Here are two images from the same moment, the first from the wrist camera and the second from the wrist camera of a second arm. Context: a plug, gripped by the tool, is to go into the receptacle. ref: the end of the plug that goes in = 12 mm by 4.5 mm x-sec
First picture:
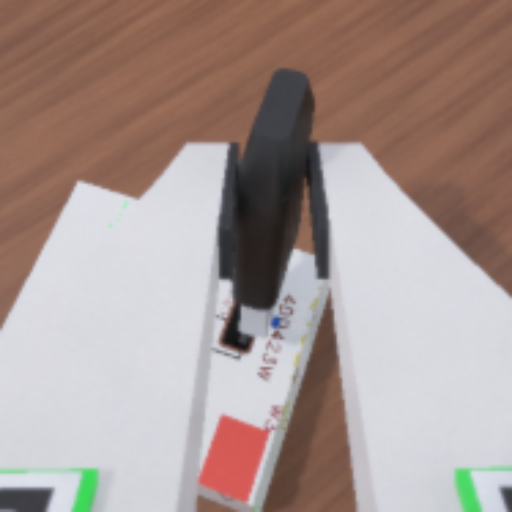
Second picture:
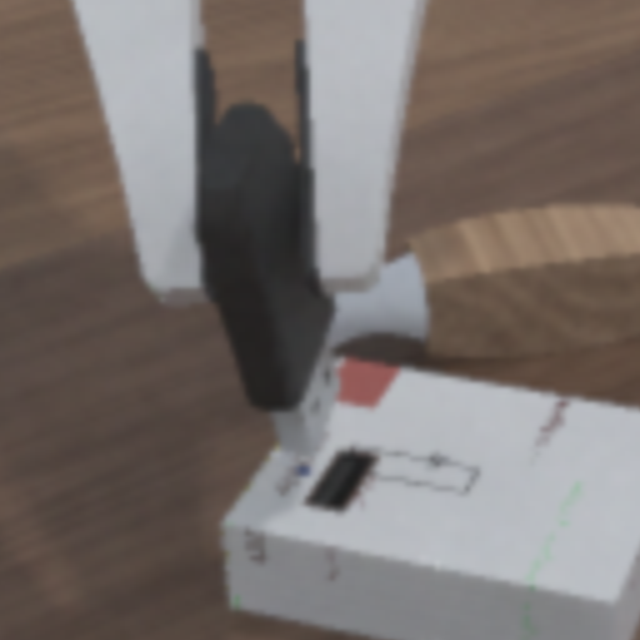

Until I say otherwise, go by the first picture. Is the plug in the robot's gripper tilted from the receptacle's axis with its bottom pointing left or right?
Left
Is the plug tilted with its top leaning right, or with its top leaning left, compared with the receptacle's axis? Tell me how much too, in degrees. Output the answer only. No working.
10° right
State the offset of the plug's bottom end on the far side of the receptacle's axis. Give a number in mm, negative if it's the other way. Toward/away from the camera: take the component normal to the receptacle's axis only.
-2.3
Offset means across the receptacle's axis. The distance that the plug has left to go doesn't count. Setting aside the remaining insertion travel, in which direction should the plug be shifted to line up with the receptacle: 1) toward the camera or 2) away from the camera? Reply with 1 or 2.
2
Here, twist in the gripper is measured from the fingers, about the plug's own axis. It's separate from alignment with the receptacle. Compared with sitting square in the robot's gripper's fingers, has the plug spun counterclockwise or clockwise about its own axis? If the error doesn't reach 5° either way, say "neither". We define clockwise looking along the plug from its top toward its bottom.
Clockwise
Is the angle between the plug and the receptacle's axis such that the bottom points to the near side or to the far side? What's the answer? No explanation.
Near side
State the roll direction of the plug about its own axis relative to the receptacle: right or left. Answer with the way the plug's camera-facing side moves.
Right
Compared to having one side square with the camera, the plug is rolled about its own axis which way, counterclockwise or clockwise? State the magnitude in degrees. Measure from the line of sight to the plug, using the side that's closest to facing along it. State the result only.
11° clockwise
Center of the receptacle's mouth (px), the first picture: (246,312)
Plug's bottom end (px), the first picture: (262,304)
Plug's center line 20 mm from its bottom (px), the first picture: (269,226)
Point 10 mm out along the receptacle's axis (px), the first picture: (241,292)
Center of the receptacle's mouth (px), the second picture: (342,479)
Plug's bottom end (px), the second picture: (312,419)
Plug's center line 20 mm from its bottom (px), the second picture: (280,309)
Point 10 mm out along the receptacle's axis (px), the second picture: (338,415)
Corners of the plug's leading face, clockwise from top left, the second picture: (308,382), (342,385), (316,458), (282,454)
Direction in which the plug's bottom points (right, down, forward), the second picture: [0.12, 0.59, 0.80]
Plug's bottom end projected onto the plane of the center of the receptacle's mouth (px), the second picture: (316,473)
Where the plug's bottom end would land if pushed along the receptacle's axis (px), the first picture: (266,321)
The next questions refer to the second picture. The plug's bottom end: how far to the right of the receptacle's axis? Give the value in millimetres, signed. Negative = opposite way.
-3.2
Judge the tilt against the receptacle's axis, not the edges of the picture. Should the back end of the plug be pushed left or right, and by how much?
Right, 8°
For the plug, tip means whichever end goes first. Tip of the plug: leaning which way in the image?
Right
